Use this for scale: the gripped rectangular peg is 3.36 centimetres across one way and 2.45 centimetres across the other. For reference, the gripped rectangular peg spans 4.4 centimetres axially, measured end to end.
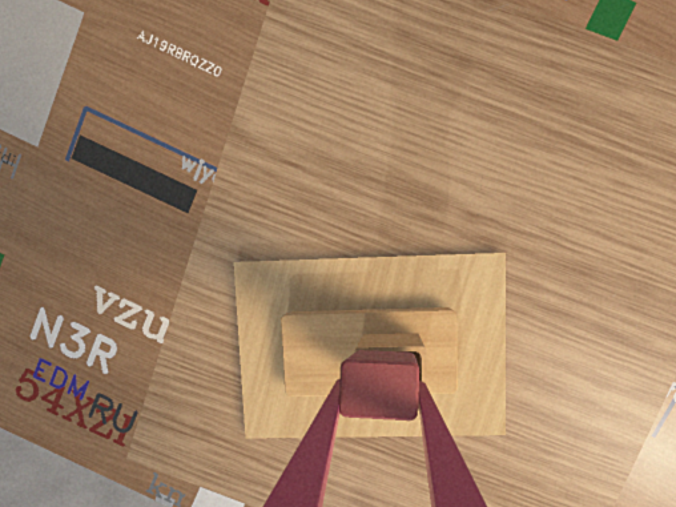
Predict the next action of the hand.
Swing the gripped rectangular peg's rear end 7° away from the viewer, pivoting on its leading end. Turn it 4° anticlockwise, as seen from its rear end. Move the gripped rectangular peg 3.8 mm to the right and 0.9 mm away from the viewer. Then push it straight in.
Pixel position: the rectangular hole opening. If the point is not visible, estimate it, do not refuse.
[390, 374]
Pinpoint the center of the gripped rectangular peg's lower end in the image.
[383, 373]
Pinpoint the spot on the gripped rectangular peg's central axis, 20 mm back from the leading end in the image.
[381, 380]
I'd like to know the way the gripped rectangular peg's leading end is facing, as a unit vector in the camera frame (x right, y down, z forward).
[0.07, 0.03, 1.00]
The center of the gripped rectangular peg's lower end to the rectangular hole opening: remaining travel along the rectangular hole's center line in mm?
Can't tell exactly at this size: roughly 0 to 10 mm. A closer look would help.
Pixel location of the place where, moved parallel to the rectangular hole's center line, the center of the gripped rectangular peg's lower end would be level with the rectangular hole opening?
[384, 372]
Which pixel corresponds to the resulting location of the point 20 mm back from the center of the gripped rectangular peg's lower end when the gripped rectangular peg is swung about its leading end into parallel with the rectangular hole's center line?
[382, 385]
